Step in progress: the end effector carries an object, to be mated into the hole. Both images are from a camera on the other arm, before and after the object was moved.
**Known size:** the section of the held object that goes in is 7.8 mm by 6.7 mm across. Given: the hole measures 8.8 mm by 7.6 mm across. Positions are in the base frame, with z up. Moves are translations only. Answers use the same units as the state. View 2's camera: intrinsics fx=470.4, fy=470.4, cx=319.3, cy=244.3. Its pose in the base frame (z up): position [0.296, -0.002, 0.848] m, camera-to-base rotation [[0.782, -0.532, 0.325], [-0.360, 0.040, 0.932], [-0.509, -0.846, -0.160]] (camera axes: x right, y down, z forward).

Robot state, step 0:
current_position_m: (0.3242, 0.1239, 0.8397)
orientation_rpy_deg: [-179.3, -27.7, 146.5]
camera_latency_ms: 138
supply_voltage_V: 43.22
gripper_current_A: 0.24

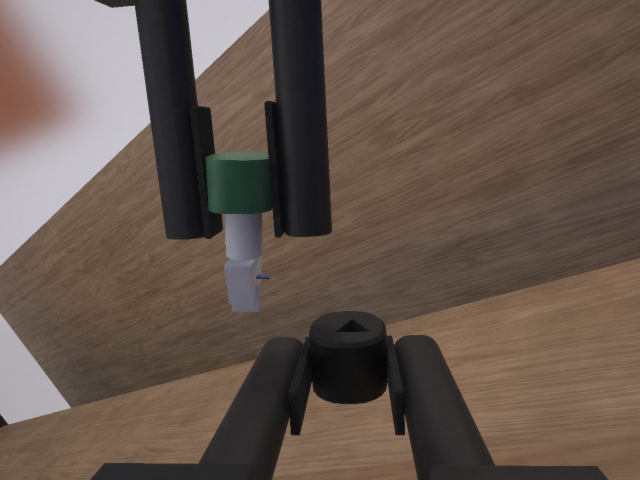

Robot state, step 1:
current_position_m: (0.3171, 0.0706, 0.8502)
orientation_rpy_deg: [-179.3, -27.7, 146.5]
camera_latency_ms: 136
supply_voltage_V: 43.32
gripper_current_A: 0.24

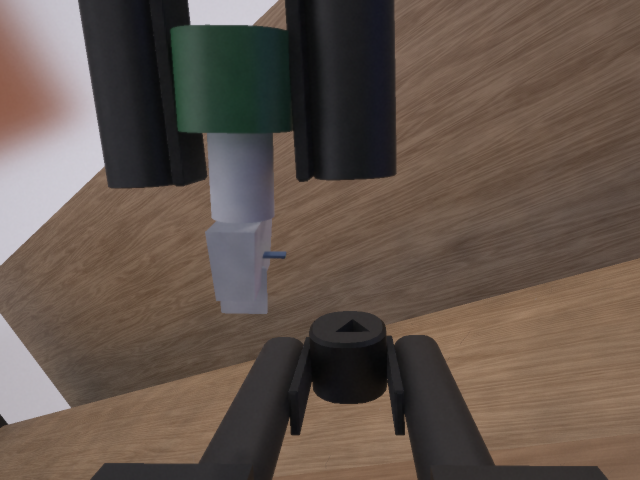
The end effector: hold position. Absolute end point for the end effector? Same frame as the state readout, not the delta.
(0.3171, 0.0706, 0.8502)
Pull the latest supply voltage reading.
43.32 V
